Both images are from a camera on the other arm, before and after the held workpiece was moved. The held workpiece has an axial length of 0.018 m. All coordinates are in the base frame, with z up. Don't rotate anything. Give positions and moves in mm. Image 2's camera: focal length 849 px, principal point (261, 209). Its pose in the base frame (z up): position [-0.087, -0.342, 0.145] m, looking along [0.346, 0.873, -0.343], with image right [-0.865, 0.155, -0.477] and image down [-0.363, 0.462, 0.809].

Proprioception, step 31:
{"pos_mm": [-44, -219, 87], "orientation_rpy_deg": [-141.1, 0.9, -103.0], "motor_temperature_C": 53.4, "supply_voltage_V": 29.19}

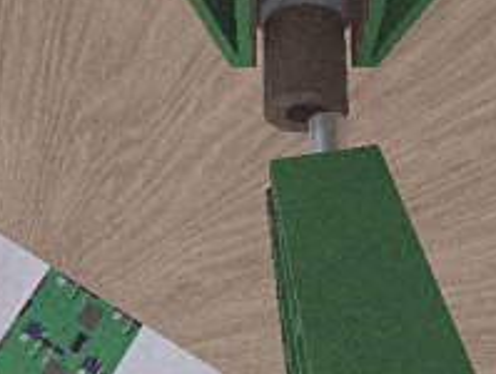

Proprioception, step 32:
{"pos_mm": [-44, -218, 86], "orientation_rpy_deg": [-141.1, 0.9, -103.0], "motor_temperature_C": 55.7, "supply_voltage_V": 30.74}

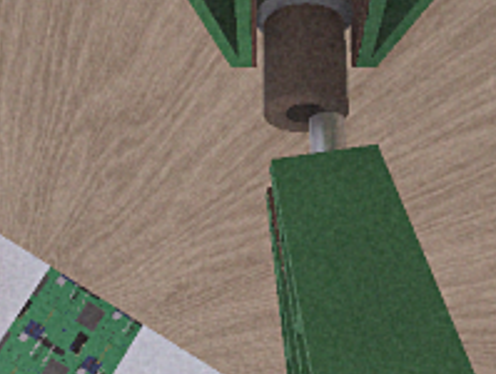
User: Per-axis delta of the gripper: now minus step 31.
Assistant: [0, 1, -1]

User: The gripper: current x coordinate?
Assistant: -44
